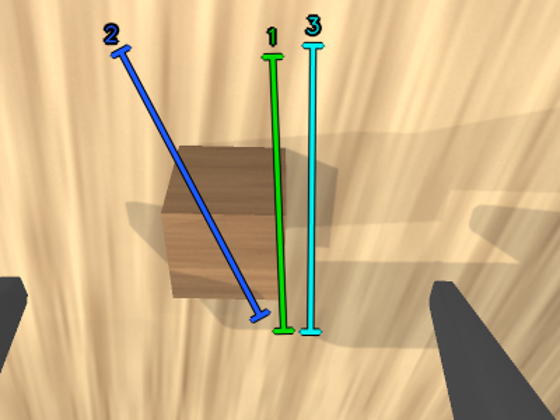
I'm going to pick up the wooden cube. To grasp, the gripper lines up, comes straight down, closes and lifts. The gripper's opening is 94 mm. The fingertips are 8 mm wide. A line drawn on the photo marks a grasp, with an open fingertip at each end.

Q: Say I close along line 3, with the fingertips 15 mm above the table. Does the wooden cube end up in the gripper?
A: No.
